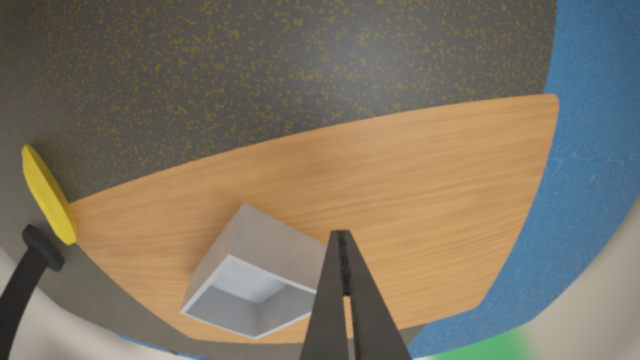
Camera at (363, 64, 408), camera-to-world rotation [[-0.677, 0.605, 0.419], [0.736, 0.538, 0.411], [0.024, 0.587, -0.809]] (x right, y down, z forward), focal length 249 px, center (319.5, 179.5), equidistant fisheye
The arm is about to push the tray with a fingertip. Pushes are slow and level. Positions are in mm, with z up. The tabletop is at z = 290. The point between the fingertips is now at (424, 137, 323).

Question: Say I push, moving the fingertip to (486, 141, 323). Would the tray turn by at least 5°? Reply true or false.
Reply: false

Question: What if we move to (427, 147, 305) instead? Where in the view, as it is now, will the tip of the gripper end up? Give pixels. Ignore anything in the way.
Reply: (344, 218)

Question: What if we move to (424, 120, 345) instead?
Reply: (314, 251)

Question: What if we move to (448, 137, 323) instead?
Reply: (308, 254)

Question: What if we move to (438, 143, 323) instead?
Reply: (329, 250)

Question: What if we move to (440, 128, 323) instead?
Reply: (305, 239)

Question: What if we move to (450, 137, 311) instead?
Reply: (306, 239)
